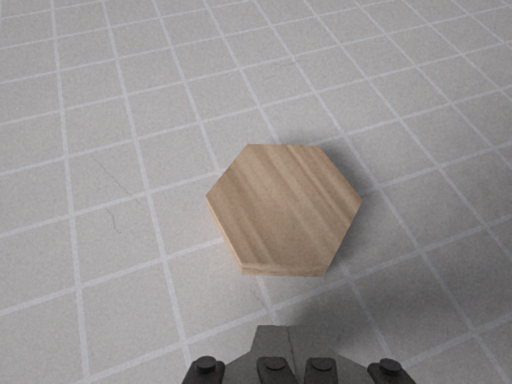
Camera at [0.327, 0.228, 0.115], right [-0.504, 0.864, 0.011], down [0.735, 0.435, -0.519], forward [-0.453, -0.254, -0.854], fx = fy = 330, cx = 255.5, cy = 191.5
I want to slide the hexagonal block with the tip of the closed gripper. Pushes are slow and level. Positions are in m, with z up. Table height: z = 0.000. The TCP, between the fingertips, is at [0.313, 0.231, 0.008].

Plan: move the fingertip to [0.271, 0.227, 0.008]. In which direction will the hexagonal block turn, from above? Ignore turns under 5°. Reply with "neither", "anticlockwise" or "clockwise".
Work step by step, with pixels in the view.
The push goes from [286, 351] to [330, 232].
In the view, it goes mostly up.
The center of mass is at [282, 206].
The push's line passes right of the center of mass.
Pushing up, right of the center of mass, turns it counterclockwise.
Answer: anticlockwise

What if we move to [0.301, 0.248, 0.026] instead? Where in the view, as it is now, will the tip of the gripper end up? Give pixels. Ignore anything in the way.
[375, 334]
